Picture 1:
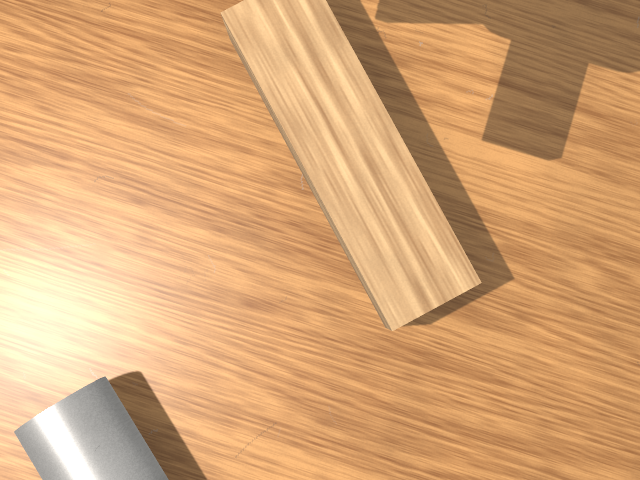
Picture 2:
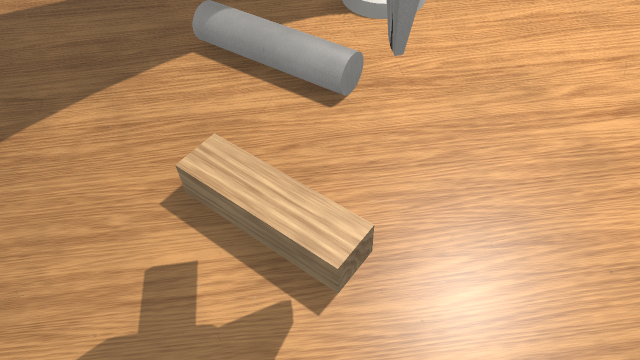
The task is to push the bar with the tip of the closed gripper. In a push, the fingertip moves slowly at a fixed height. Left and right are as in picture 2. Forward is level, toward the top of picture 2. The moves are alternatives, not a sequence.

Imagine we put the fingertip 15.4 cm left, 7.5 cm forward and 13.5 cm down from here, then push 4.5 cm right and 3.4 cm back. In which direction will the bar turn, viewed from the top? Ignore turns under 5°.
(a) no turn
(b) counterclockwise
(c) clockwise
a

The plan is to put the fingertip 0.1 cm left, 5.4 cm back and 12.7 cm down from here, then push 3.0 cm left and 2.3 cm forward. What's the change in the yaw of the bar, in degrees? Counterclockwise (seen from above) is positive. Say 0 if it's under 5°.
0

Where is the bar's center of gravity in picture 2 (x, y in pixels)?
(271, 207)

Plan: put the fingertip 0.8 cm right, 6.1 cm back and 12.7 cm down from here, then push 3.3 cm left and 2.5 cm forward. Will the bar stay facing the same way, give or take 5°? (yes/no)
yes

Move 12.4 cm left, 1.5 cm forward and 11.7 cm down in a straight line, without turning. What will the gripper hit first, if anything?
The bar

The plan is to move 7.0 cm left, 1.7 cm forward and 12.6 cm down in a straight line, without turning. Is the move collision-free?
No.

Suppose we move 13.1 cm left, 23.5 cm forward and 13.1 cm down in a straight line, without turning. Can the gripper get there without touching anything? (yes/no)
no
